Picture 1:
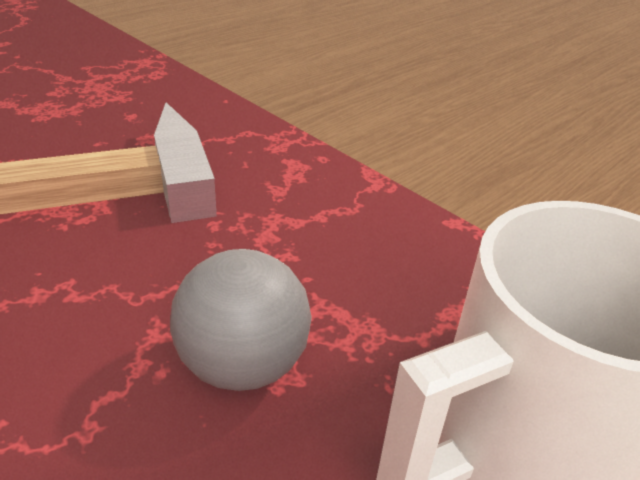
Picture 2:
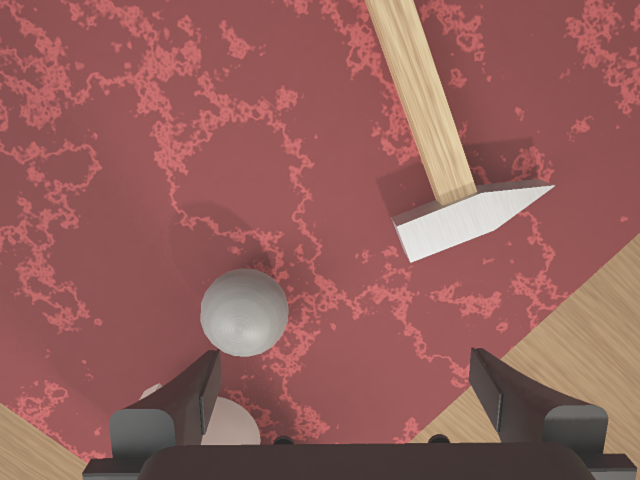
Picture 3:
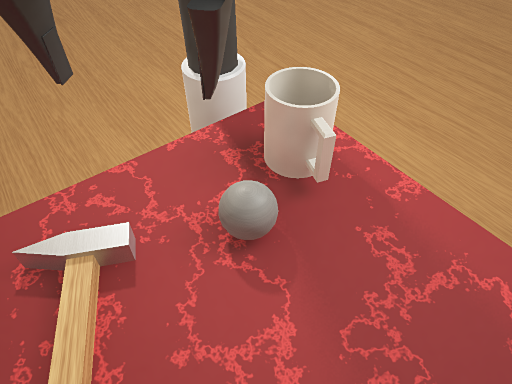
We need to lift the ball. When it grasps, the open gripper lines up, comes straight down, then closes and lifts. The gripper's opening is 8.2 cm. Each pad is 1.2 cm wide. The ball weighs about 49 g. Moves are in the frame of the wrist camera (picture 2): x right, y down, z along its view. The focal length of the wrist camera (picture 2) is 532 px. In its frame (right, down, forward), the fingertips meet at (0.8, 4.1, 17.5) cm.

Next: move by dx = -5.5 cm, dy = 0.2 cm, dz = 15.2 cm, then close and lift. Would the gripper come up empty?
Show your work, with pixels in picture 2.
Open fingertips: (177, 311) and (310, 310)
Their height above the table: 2.8 cm
Way in: clear.
The fingers overlap it by 2.6 cm from their tips.
Width at the pads: 5.3 cm
Once gripped, the pads press on it head-on.
Weight: about 49 g
Center of mass: (244, 312), 0.1 cm horizontally from the middle of where it's gripped
The pads can hold that.
Answer: No.

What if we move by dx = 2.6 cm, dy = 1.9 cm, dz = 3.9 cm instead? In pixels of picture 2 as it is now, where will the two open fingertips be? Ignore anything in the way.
(304, 391) and (507, 389)

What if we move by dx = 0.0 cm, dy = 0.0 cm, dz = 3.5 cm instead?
(237, 344) and (444, 343)

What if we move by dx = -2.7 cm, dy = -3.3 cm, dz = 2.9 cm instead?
(164, 262) and (377, 260)
